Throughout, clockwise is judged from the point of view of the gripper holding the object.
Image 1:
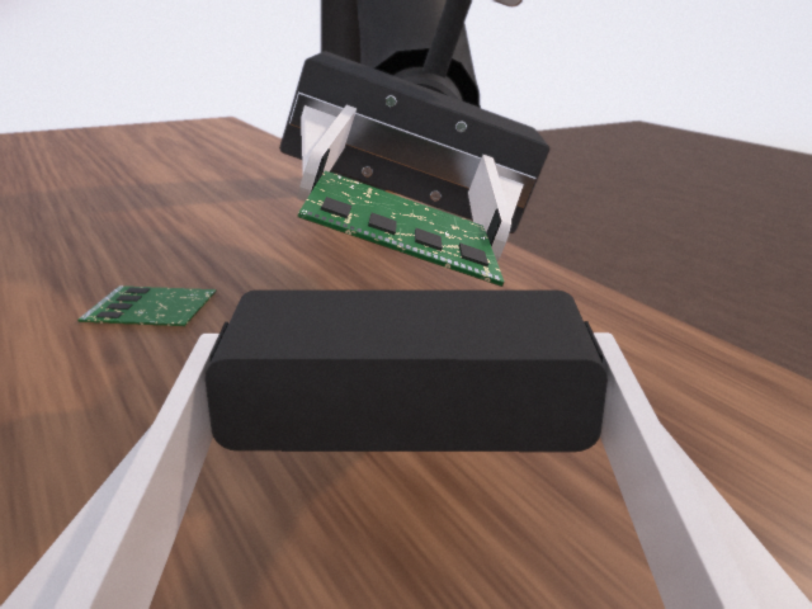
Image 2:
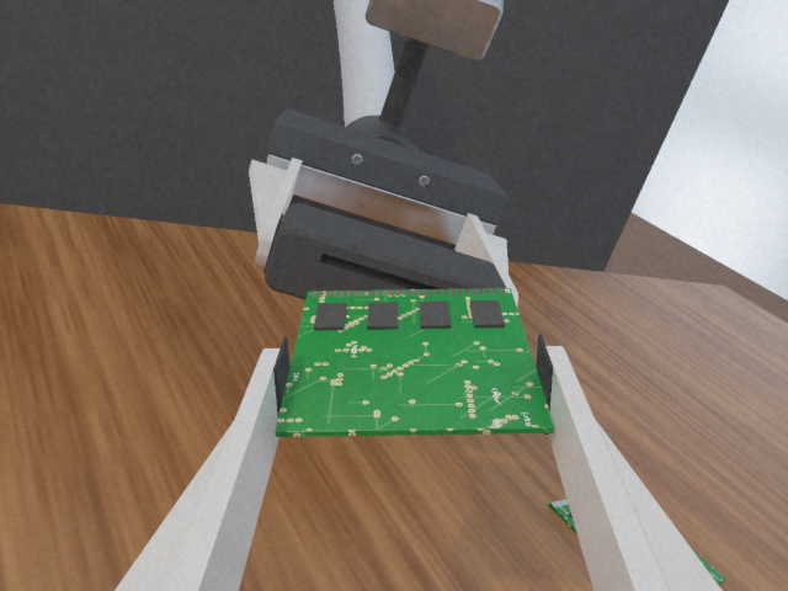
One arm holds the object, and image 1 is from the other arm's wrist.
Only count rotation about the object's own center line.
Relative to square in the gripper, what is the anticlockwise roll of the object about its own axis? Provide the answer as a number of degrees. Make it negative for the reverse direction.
0
